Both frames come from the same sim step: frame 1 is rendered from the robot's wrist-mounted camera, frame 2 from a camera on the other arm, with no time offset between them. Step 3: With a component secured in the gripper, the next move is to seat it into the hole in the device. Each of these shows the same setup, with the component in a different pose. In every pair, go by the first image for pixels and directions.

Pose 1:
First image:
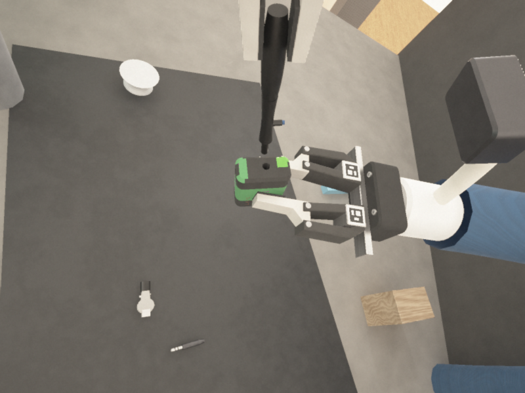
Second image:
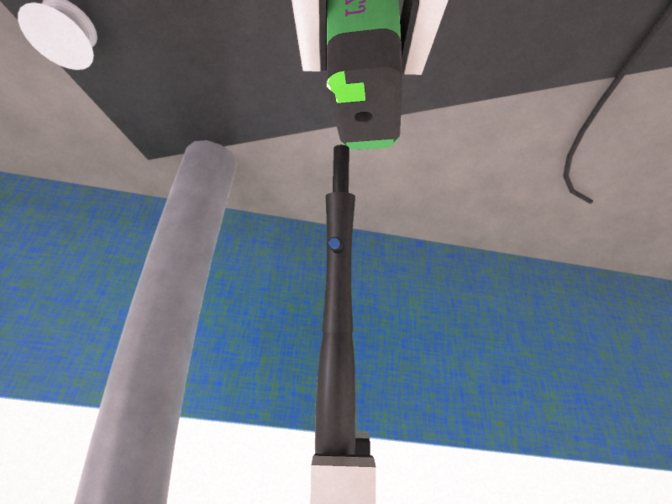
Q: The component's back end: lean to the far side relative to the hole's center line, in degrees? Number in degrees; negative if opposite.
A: +0.7
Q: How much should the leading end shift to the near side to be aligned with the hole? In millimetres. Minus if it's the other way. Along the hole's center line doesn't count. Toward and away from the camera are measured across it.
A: +6.0
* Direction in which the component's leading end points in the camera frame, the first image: [-0.05, 0.40, 0.91]

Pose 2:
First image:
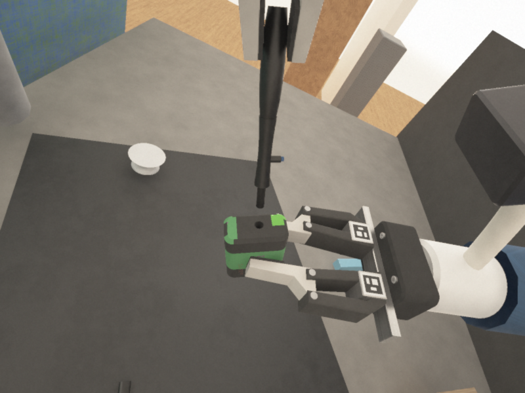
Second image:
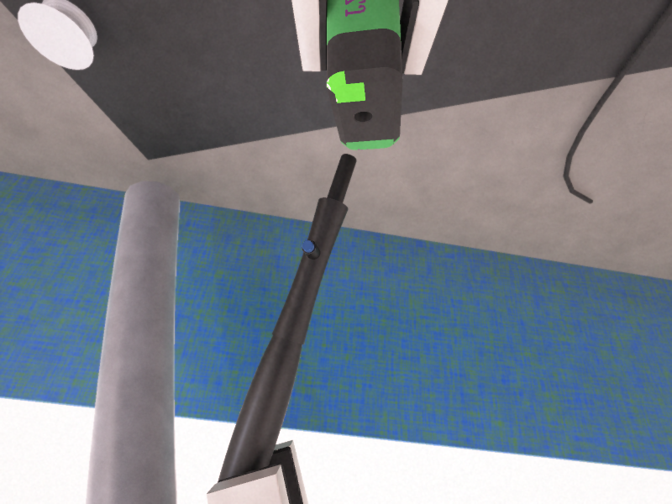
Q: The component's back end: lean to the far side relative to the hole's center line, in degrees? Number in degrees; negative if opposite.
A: +17.6
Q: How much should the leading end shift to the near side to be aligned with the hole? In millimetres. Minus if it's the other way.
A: +4.4
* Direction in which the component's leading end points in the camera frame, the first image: [-0.08, 0.83, 0.55]

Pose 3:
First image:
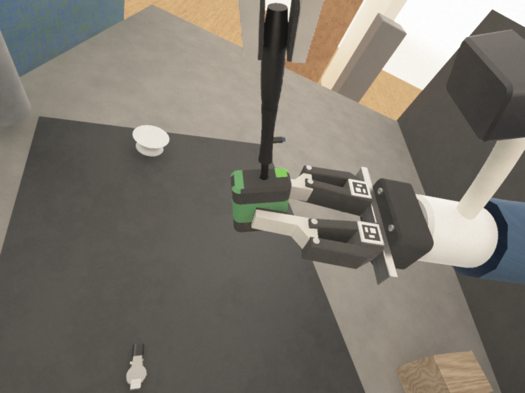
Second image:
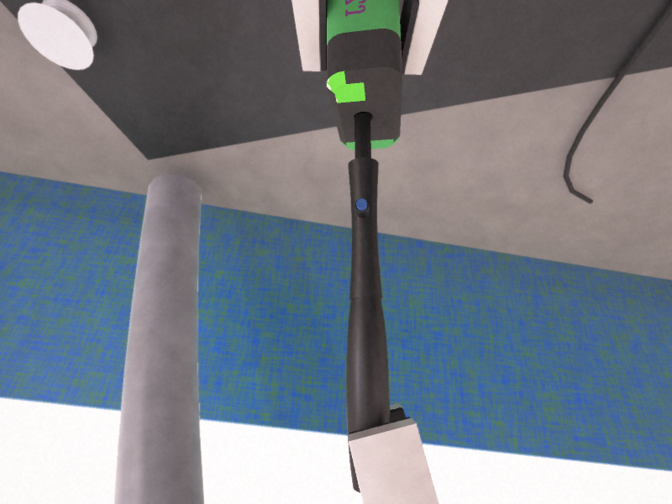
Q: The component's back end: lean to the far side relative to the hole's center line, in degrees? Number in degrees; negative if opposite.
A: 0.0
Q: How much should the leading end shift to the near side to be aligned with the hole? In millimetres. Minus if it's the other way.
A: +0.3
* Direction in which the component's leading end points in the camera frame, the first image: [-0.05, 0.61, 0.79]

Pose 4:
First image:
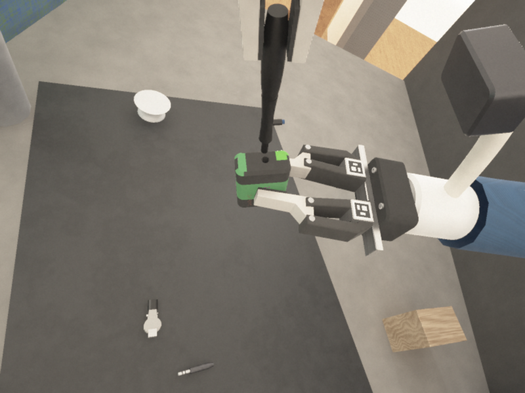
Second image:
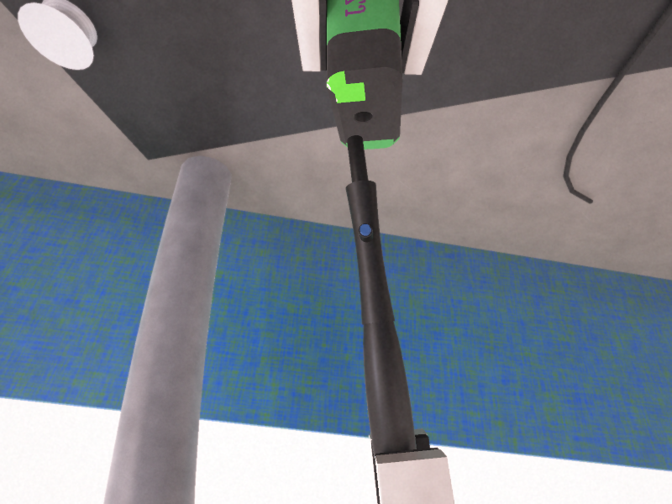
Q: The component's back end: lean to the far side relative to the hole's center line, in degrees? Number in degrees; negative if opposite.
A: -5.9
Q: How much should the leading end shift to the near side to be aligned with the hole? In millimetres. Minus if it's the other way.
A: +2.6
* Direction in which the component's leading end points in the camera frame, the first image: [-0.05, 0.40, 0.92]

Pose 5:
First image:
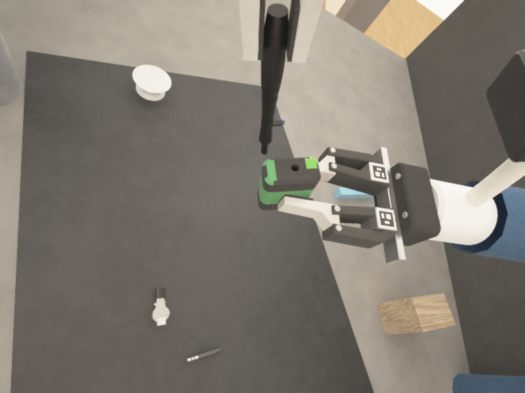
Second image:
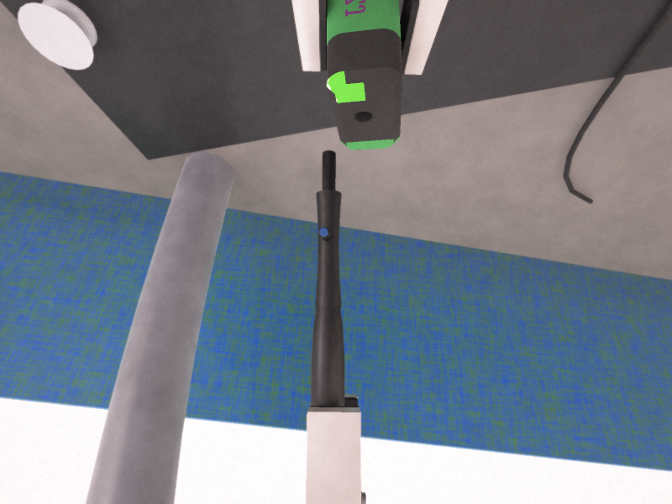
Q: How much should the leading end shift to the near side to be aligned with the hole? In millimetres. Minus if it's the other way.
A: +5.2
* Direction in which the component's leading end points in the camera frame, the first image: [-0.05, 0.40, 0.91]
